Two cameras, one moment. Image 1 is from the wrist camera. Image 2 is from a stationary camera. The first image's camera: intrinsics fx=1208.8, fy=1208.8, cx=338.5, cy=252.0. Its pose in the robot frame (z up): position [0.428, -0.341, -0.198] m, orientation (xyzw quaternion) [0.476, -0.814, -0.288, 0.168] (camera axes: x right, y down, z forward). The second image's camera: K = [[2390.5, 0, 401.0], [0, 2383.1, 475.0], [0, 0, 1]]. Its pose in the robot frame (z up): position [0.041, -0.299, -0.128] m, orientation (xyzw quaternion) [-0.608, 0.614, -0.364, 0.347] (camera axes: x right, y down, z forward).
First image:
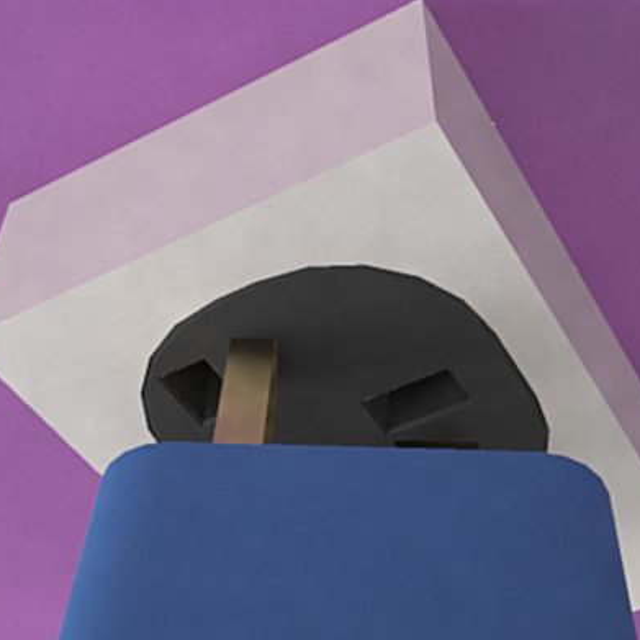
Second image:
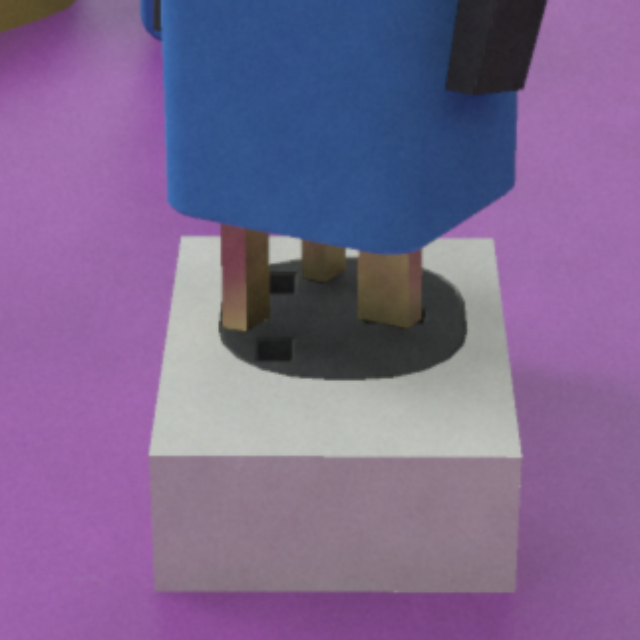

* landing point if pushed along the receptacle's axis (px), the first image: (357, 439)
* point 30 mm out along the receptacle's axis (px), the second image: (344, 119)

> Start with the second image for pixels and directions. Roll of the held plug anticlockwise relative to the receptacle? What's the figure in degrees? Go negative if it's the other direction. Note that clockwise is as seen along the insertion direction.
-29.3

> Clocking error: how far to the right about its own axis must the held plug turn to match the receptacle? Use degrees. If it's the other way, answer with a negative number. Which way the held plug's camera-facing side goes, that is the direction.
29.3
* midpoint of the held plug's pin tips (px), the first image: (357, 450)
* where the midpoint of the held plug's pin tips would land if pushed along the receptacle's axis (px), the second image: (343, 320)
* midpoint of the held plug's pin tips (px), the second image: (343, 311)
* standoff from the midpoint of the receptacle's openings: 1.4 mm
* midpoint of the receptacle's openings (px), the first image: (348, 429)

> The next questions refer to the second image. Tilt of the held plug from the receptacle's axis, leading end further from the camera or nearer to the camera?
nearer
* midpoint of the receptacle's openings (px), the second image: (343, 315)

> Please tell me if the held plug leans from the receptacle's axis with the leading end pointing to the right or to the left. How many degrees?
0.3° right
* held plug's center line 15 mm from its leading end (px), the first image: (353, 574)
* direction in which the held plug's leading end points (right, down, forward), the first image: [0.04, -0.58, 0.81]

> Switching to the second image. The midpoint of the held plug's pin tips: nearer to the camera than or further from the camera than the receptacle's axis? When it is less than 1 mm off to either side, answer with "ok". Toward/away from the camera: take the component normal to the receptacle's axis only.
nearer

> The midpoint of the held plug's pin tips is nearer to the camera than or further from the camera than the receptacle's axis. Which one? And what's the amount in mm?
1.7 mm nearer
